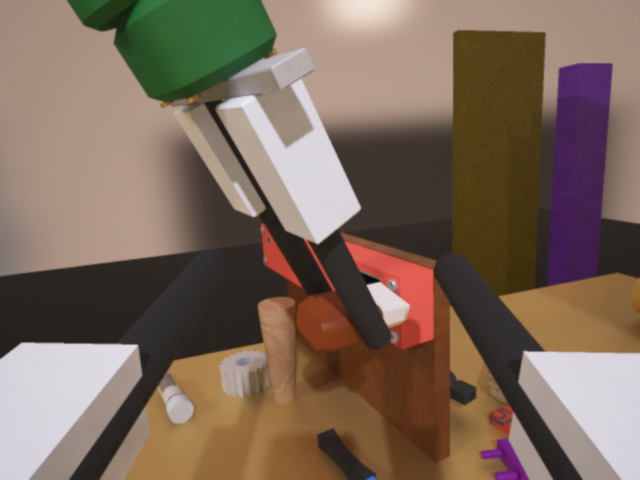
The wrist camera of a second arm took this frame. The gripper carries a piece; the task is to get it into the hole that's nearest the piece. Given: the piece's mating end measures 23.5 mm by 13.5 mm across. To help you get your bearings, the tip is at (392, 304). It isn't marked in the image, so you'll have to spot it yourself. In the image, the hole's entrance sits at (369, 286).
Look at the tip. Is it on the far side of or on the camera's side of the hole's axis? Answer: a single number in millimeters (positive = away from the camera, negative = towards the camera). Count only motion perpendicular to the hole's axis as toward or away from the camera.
-30.2
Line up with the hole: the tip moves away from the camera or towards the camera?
Away
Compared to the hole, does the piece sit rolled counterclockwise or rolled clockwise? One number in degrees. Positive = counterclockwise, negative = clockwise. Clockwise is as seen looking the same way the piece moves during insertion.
-16
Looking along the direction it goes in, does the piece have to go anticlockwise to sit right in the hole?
Yes
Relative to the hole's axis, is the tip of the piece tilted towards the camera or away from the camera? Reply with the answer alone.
Away
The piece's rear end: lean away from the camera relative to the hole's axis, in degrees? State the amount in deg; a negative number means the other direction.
-6
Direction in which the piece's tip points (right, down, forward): [0.84, -0.11, 0.53]
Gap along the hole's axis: 7.3 mm
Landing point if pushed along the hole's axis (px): (403, 301)
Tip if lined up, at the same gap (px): (358, 288)
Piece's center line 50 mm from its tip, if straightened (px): (304, 328)
